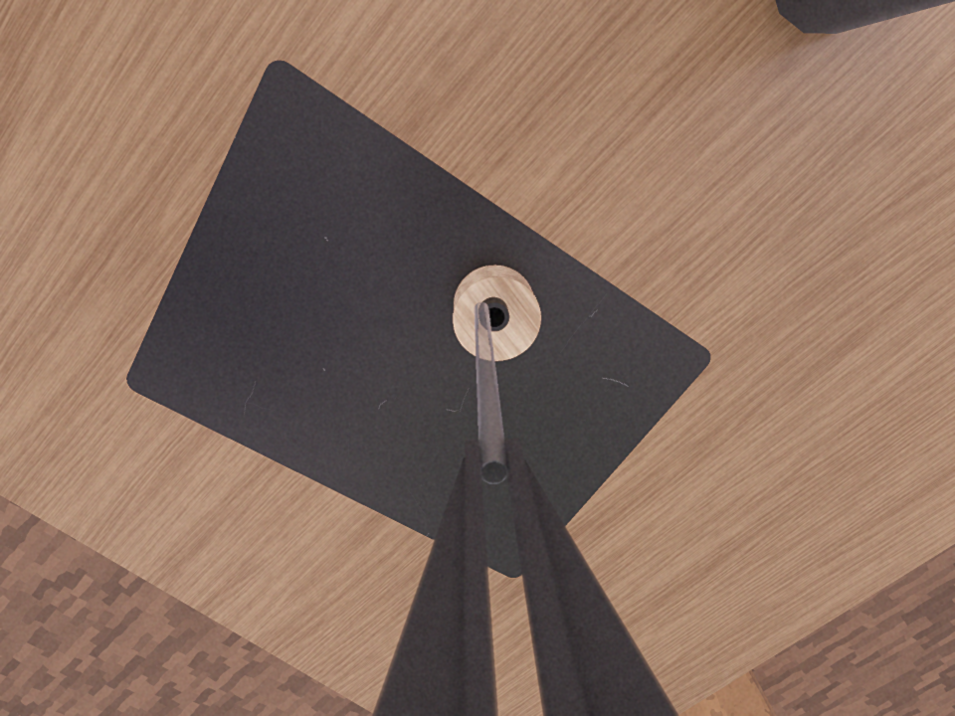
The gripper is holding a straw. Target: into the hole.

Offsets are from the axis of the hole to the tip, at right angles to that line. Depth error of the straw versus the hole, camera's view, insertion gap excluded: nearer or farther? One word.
nearer

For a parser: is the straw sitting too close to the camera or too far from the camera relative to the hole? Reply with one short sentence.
It is too close to the camera.

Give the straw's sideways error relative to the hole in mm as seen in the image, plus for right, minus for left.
-6.8 mm

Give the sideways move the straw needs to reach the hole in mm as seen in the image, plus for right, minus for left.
+6.8 mm

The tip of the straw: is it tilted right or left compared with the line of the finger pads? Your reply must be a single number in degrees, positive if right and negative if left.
1

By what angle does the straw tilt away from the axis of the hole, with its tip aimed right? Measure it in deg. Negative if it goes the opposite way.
1

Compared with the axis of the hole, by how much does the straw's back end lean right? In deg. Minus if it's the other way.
-1

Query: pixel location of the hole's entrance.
x=494, y=317

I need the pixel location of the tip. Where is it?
x=481, y=308

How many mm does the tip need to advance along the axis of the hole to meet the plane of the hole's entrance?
15.4 mm

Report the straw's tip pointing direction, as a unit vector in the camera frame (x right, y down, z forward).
[0.00, -0.38, 0.93]

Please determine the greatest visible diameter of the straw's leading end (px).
14 px

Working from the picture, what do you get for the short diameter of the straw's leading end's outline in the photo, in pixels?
14 px

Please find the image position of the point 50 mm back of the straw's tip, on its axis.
x=483, y=339

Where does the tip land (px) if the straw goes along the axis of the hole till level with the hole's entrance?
x=480, y=301

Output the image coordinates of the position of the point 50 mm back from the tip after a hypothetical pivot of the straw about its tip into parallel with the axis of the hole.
x=485, y=339

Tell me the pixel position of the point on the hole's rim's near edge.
x=492, y=307

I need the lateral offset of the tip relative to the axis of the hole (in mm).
13.3 mm
